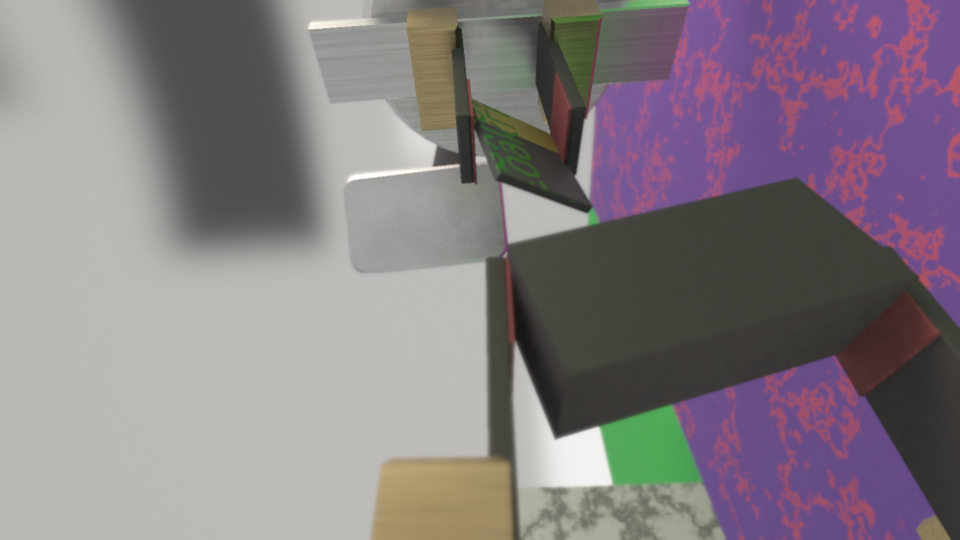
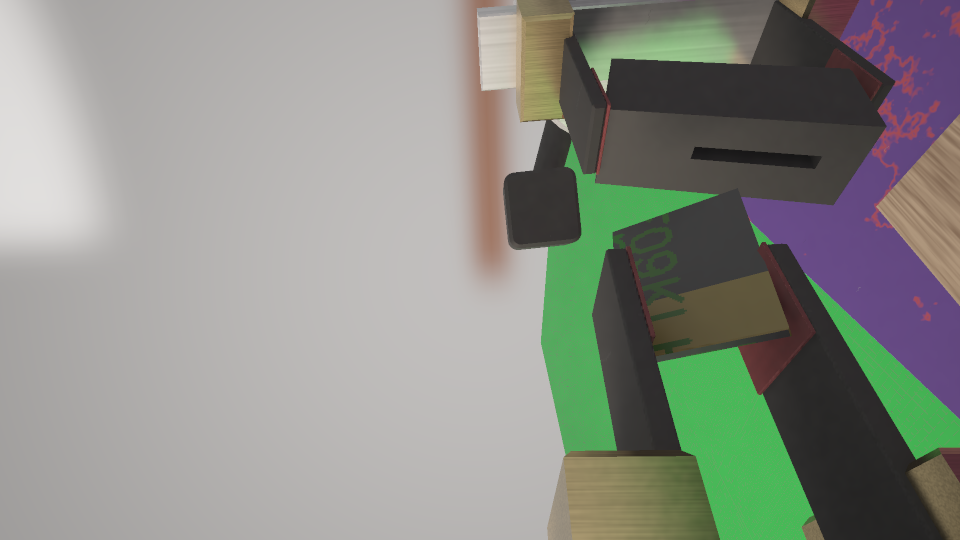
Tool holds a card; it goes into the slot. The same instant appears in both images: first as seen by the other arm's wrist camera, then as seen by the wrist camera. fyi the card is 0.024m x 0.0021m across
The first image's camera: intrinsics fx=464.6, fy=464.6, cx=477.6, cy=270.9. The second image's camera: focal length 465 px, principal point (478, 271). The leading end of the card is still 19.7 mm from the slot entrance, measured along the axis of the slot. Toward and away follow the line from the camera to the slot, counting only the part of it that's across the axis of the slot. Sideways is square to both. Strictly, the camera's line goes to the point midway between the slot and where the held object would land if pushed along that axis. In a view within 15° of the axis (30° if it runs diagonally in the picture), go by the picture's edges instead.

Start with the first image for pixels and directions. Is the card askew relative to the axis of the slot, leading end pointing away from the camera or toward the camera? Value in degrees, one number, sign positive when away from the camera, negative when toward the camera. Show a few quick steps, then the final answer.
Leading end at (546, 194)
30 mm back along its center line: (510, 123)
If it were straight, that would be at (501, 121)
The difference has a component of 6.7 px away from the camera
At about 3.41 px/mm, that's 6.7 / 3.41 = 2.0 mm
Its tail end leans asin(2.0 / 30) = 4° that way, so its leading end points toward the camera
So: -4
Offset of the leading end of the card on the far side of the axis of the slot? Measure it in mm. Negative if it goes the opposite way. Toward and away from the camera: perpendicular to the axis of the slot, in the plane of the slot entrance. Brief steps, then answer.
The first image: leading end at (546, 194), slot at (673, 246)
The second image: leading end at (672, 214), slot at (754, 157)
Let g be the gap along the axis, d the offset away from the first image's camera, and s the offset to the right in the first image
s ≈ -13.7 mm
In the first image it looks 22.9 mm out along the axis: 0.85 g - 0.53 d - 0.05 s = 22.9
In the second image it looks -15.6 mm across the axis (right is positive): 0.89 d + 0.45 s = -15.6
Solving: g = 19.5 mm, d = -10.6 mm
So: -10.6
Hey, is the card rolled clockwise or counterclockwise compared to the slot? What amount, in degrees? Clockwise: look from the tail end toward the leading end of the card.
Counterclockwise, 32°
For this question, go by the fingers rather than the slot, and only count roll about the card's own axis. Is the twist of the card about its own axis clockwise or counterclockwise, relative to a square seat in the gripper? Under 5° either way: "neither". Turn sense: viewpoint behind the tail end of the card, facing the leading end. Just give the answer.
Counterclockwise
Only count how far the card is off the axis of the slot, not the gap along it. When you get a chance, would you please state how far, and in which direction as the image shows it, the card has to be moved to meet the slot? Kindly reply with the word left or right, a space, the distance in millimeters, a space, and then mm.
right 13.7 mm
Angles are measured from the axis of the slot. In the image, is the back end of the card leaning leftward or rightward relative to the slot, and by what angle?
Rightward, 2°
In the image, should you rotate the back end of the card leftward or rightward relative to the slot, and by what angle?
Leftward, 2°
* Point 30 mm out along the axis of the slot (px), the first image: (601, 156)
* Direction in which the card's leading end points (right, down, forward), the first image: [0.20, 0.70, -0.68]
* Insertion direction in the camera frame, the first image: [0.27, 0.71, -0.65]
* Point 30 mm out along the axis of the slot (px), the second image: (781, 258)
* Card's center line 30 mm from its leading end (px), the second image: (697, 339)
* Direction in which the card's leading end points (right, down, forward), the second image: [0.15, -0.73, 0.67]
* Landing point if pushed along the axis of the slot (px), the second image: (668, 156)
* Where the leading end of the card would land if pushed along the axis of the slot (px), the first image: (587, 262)
